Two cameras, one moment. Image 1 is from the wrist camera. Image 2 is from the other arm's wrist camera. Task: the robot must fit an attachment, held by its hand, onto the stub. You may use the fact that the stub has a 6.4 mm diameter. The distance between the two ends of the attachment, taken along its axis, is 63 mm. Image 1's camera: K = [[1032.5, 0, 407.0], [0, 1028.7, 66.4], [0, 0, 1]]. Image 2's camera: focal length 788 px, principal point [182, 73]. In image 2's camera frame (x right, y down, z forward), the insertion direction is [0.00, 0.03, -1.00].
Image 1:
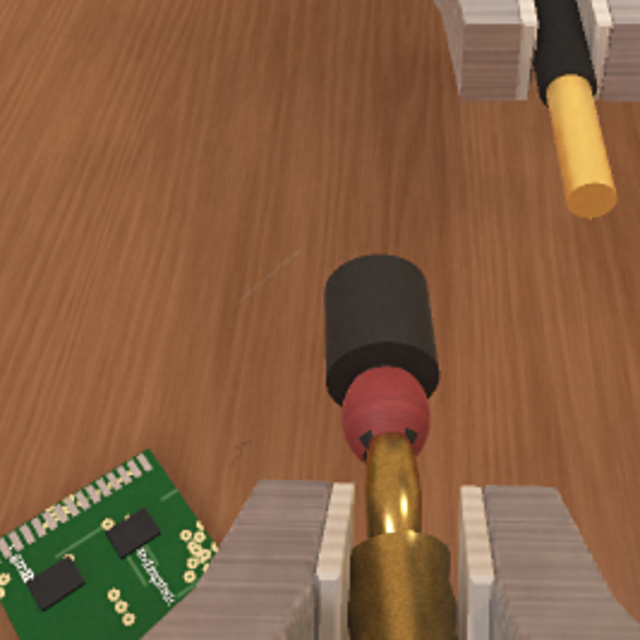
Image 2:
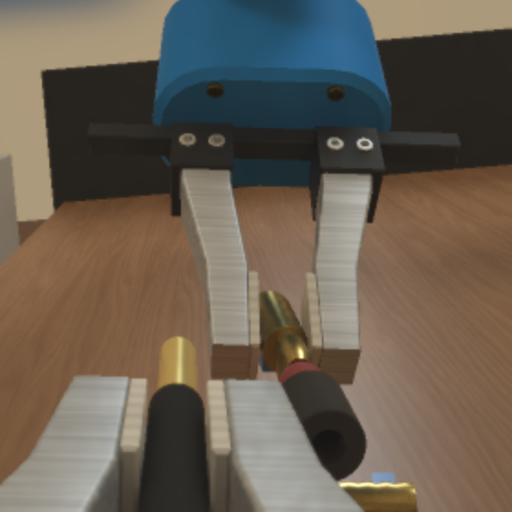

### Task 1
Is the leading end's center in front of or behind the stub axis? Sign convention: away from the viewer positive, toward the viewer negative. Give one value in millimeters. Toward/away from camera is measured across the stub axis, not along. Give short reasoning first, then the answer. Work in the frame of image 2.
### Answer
Image 2: leading end at [328, 447], stub at [177, 354]
Image 1: leading end at [375, 290], stub at [592, 200]
Let g be the gap along the axis, d the offset away from image 2's camera, and s the offset to the right in image 2
s ≈ 23.3 mm
In image 2 it looks -15.0 mm out along the axis: 0.36 g - 0.91 d + 0.2 s = -15.0
In image 1 it looks 6.4 mm out along the axis: 0.73 g + 0.6 d - 0.32 s = 6.4
Solving: g = 0.9 mm, d = 22.0 mm
=> 22.0
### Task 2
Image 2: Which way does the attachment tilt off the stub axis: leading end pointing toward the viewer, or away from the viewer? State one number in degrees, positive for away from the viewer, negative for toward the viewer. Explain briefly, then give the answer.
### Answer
Leading end at [328, 447]
50 mm back along its center line: [277, 330]
If it were straight, that would be at [291, 344]
The difference has a component of 17.1 px toward the viewer
At about 4.08 px/mm, that's 17.1 / 4.08 = 4.2 mm
Its back end leans asin(4.2 / 50) = 5° that way, so its leading end points away from the viewer
=> 5
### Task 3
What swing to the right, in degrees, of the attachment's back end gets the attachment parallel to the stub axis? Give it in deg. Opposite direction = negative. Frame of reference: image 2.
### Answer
3
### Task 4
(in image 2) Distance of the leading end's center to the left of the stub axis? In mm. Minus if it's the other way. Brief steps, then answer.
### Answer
Leading end at [328, 447], stub at [177, 354]
Gap along the axis ≈ 0.8 mm
Pushed straight on, it lands at [329, 449]
Its miss has a component of 130.5 px to the right
Scale that way ≈ 5.6 px/mm
Offset = 130.5 / 5.6 = 23.3 mm
=> -23.3
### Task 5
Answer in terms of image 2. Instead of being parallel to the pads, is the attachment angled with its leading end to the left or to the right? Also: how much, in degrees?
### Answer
Right, 6 degrees
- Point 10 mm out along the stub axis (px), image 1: [604, 261]
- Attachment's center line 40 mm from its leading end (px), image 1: [398, 574]
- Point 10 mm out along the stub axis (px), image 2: [178, 334]
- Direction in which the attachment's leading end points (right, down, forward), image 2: [0.06, 0.10, -0.99]
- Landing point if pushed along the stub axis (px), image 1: [376, 285]
